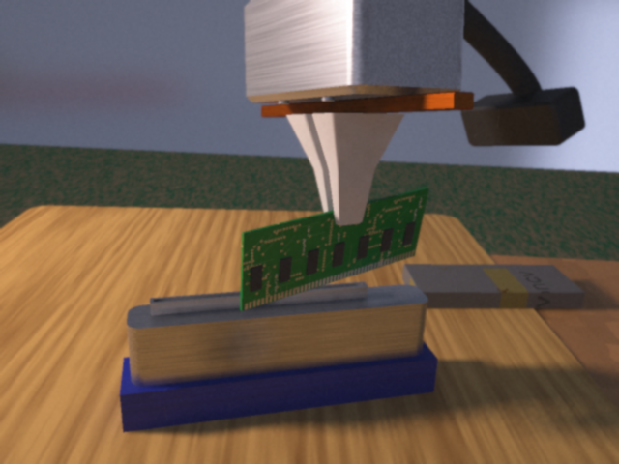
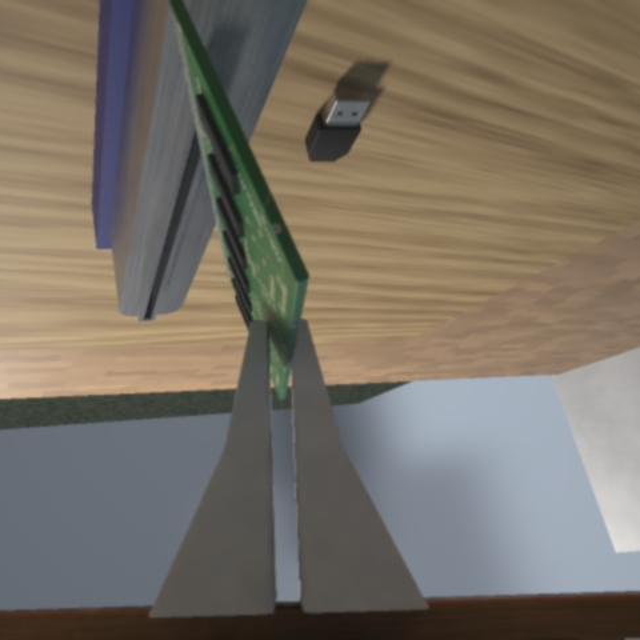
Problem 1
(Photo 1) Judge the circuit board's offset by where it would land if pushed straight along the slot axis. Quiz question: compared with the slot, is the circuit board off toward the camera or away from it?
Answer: Away from it
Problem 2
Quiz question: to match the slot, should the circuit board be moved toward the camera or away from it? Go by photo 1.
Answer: Toward it
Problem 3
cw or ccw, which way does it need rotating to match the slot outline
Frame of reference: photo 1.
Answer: cw
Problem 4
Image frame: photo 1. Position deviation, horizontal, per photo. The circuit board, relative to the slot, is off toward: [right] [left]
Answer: Right
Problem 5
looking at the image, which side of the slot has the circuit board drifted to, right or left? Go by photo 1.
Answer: right
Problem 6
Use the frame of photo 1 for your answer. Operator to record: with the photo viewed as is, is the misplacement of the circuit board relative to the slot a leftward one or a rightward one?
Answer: Rightward
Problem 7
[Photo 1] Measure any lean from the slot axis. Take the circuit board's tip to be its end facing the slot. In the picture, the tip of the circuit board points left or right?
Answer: left
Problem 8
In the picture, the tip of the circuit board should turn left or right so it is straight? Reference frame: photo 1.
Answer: right
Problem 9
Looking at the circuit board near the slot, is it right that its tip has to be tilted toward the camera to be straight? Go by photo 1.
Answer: Yes
